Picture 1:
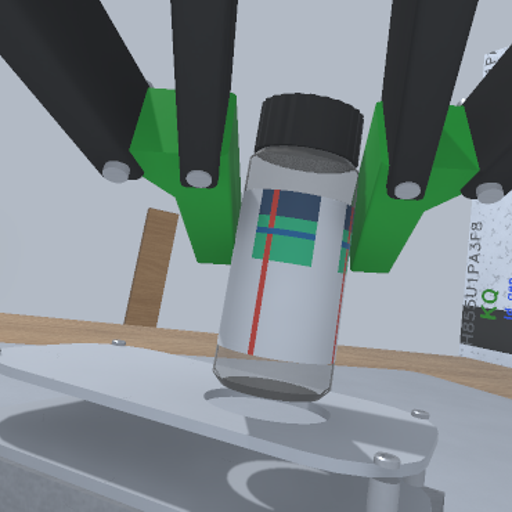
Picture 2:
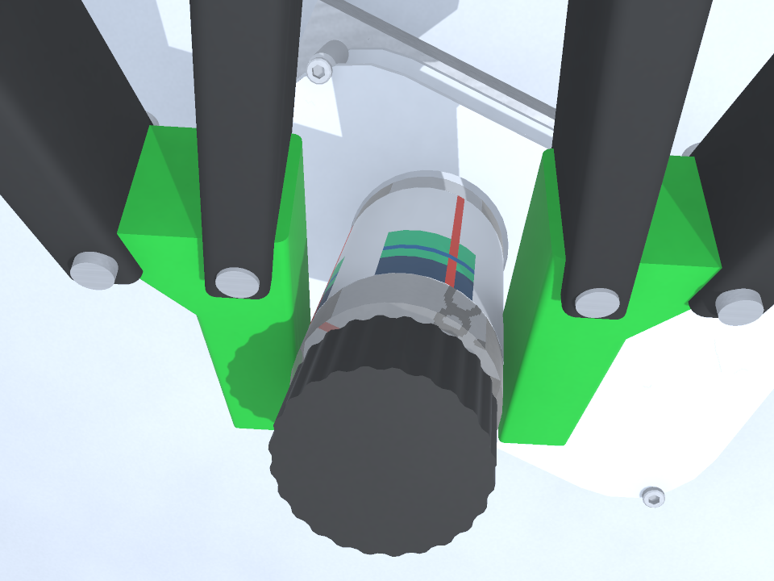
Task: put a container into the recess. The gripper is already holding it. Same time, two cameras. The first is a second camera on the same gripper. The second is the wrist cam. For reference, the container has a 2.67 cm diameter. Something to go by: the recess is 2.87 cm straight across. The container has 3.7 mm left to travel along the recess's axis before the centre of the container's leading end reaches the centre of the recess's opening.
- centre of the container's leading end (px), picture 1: (270, 388)
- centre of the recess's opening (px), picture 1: (267, 404)
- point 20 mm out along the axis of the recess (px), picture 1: (281, 312)
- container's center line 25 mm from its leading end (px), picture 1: (287, 275)
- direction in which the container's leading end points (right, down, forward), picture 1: [-0.16, 0.97, -0.20]
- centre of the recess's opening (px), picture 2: (428, 246)
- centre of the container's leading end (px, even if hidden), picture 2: (426, 245)
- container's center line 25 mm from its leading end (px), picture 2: (413, 308)
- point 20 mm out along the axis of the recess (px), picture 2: (418, 293)
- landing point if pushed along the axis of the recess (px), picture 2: (428, 238)
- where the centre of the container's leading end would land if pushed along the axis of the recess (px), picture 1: (267, 405)

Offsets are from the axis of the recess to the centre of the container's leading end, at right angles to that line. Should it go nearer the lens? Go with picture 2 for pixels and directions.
No
